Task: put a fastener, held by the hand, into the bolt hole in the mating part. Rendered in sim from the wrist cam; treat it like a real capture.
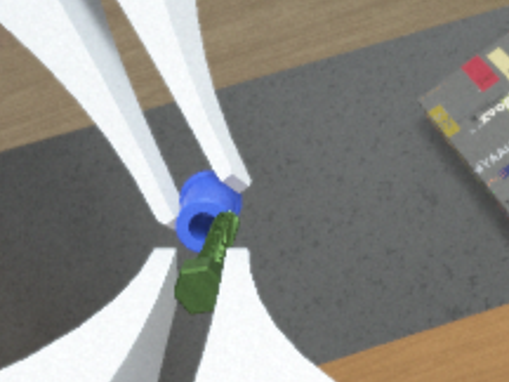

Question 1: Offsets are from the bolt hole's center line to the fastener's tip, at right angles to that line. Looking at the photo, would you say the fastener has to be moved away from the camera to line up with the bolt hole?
Yes
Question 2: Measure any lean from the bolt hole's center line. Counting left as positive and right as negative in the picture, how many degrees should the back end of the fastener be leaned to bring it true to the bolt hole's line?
-4°
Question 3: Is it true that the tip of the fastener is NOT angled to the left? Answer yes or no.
yes
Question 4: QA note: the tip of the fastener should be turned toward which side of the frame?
Left
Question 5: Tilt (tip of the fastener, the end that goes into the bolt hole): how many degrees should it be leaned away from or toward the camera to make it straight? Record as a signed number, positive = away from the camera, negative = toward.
6°
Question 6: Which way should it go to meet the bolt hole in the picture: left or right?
Left
